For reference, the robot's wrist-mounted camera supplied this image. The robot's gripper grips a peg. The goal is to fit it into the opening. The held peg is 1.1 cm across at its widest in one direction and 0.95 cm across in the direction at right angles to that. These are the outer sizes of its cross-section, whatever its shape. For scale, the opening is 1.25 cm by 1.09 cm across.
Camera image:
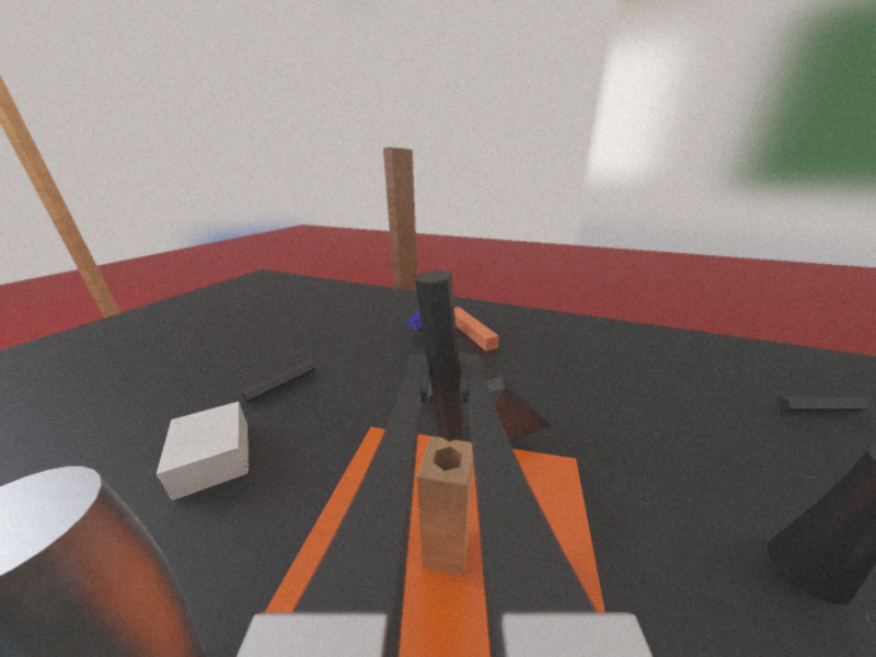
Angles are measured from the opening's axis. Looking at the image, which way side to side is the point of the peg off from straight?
Right

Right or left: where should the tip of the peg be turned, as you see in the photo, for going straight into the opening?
left

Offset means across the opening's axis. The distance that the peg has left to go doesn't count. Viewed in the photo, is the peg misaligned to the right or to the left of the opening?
Right

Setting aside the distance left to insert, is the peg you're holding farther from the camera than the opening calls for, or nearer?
Farther

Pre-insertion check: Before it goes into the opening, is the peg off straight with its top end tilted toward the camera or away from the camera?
Its top end is tilted 3° toward the camera.

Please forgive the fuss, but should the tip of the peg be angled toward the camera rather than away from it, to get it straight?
Yes

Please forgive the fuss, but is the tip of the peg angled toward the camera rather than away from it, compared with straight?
No
